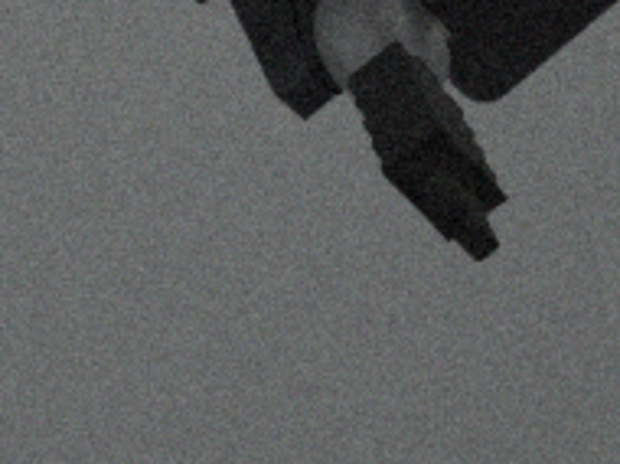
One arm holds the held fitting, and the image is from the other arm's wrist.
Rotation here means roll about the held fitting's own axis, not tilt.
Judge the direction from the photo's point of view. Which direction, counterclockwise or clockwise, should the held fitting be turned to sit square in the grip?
counterclockwise
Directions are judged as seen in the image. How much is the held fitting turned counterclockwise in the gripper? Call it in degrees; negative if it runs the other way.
-5
